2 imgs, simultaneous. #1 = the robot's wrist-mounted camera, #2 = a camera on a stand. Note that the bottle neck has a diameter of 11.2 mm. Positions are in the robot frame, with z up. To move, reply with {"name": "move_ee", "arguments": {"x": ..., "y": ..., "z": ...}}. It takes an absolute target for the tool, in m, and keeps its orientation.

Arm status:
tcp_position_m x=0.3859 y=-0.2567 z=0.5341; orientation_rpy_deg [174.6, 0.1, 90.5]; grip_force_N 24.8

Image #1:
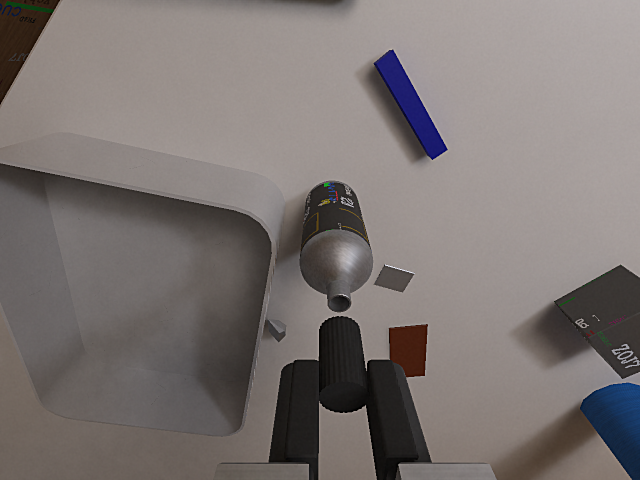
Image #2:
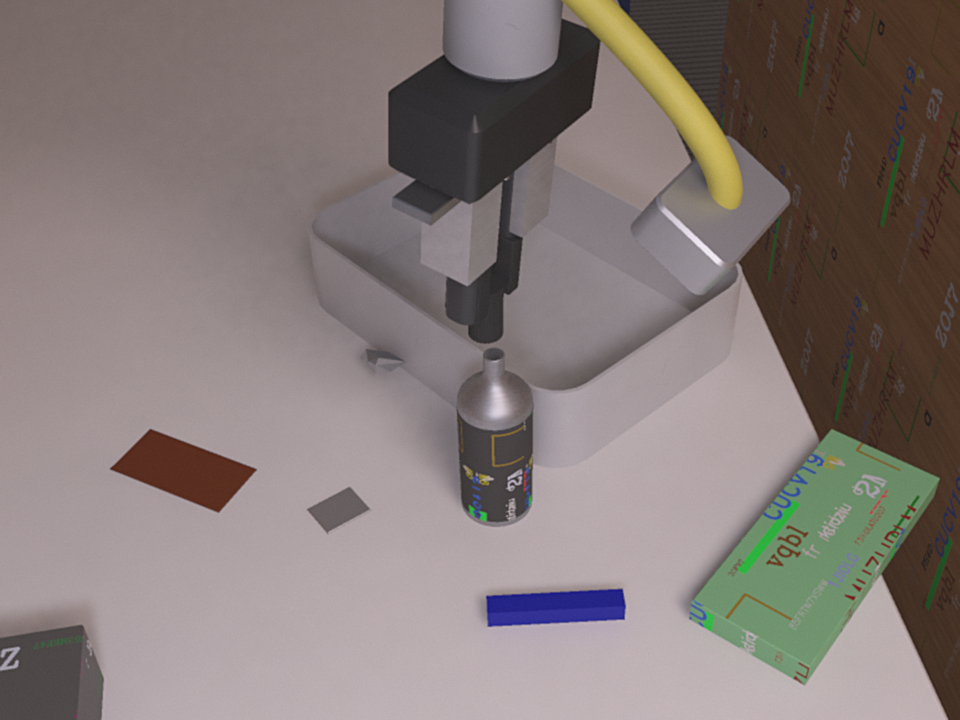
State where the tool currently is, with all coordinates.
x=0.3859 y=-0.2567 z=0.5341

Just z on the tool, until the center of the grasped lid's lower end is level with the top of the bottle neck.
{"name": "move_ee", "arguments": {"x": 0.3859, "y": -0.2567, "z": 0.5223}}
